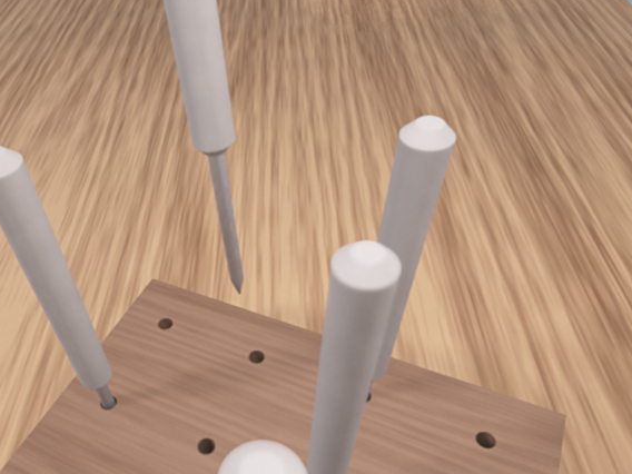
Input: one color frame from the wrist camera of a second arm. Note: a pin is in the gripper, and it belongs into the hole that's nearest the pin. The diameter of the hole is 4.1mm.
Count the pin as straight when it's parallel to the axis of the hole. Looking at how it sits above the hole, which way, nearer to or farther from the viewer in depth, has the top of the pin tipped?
Away from the viewer
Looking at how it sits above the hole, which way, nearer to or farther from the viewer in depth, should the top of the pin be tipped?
Toward the viewer
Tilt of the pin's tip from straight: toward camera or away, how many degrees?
Toward, 4.3°
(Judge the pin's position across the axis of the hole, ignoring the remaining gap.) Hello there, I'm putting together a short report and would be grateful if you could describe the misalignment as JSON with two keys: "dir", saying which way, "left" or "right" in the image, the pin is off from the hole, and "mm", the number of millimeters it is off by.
{"dir": "left", "mm": 3}
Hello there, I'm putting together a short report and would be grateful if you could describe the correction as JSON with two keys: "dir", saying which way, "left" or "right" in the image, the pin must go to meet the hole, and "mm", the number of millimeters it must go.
{"dir": "right", "mm": 3}
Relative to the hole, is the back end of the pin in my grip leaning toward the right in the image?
No
